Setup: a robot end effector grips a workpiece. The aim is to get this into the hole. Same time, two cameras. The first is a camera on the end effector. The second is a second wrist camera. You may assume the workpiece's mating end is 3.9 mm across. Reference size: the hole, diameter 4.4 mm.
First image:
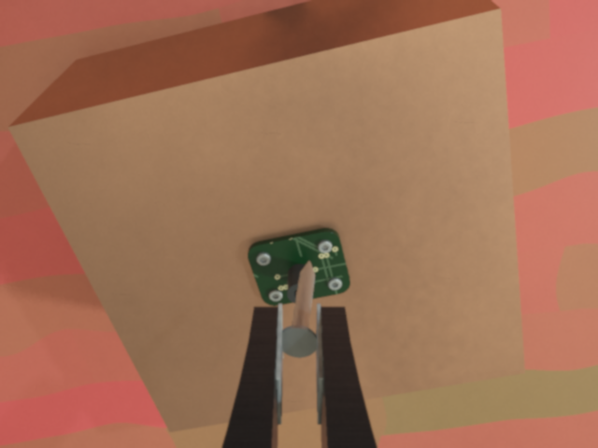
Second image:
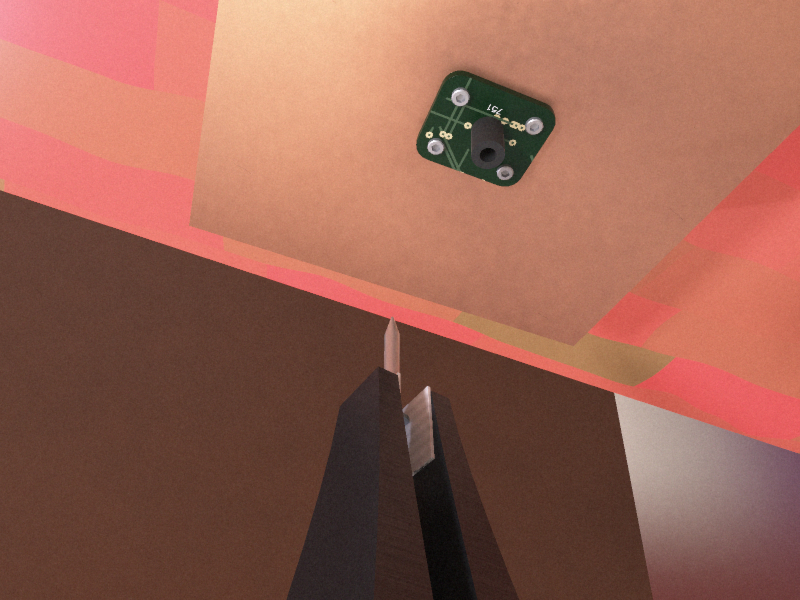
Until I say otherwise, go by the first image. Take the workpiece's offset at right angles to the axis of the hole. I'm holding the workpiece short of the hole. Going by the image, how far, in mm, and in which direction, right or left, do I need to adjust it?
2.8 mm, left

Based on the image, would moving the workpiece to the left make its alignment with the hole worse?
No

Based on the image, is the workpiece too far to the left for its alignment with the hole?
No

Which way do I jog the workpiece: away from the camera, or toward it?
away

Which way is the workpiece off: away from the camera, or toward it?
toward

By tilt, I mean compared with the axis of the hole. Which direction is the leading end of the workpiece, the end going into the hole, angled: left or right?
right

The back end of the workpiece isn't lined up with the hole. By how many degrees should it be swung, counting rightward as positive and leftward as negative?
+5.4°

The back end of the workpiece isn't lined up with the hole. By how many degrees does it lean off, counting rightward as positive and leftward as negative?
-5.4°
